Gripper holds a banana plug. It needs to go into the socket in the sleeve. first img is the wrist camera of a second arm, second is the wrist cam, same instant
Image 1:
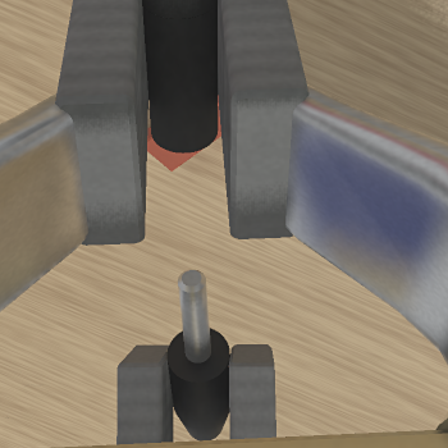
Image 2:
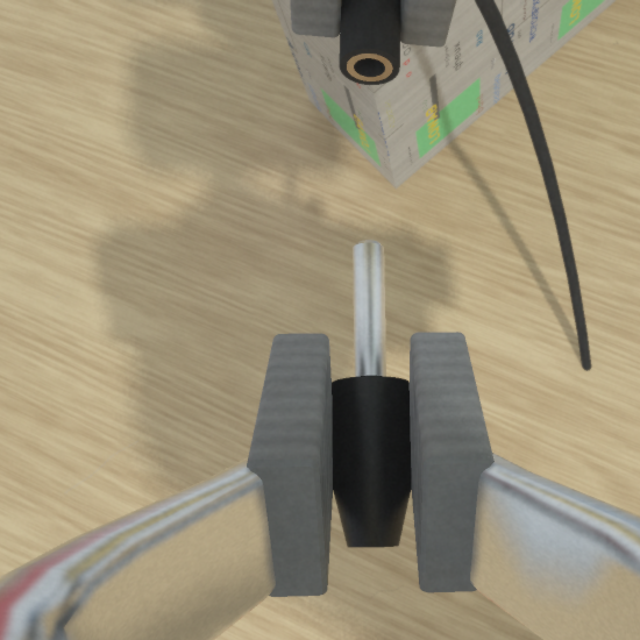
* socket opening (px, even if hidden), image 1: (184, 130)
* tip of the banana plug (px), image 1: (191, 278)
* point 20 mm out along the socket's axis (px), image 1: (188, 239)
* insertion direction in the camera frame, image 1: [-0.01, -0.80, -0.60]
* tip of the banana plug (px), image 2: (368, 243)
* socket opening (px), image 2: (369, 67)
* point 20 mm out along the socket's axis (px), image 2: (366, 209)
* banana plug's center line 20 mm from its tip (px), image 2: (370, 398)
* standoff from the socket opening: 25.5 mm
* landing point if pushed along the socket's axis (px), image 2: (372, 58)
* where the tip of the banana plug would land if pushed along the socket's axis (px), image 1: (186, 142)

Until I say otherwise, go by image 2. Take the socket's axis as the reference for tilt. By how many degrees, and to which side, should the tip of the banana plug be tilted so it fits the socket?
2.1° to the right

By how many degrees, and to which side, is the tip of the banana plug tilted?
2.1° to the left

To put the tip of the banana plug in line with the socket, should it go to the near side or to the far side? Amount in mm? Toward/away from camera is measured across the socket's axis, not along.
2.1 mm to the far side

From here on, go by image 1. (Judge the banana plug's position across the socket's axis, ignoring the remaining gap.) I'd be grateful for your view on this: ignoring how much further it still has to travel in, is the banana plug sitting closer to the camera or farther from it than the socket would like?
closer

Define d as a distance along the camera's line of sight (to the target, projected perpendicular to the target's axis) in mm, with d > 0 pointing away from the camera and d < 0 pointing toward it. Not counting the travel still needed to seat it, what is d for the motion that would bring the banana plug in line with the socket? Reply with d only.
2.2
